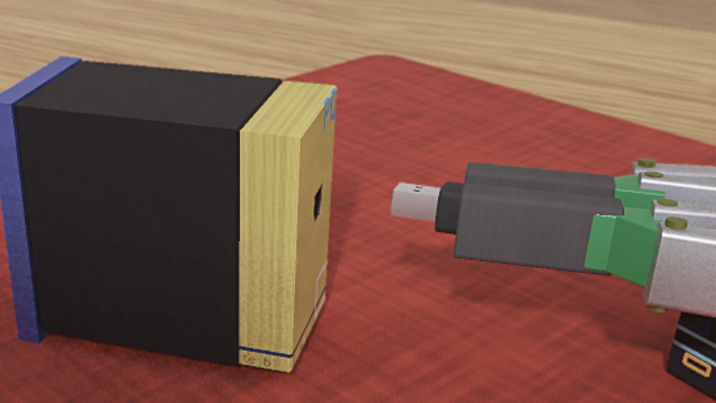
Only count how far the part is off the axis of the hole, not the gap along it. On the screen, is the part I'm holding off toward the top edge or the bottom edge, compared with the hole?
top
